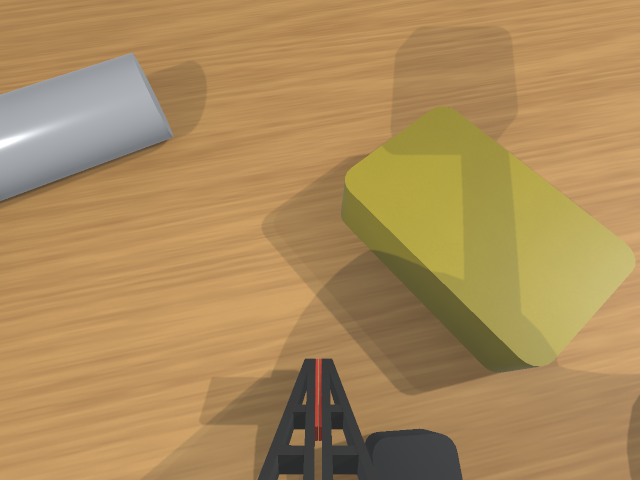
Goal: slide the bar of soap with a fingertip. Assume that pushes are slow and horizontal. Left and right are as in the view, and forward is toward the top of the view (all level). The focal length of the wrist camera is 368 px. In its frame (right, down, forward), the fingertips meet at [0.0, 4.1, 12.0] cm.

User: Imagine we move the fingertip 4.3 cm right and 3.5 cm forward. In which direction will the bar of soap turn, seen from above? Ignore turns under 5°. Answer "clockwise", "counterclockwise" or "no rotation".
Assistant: no rotation

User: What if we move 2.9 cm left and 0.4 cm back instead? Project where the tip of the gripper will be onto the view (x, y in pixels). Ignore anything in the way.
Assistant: [229, 377]
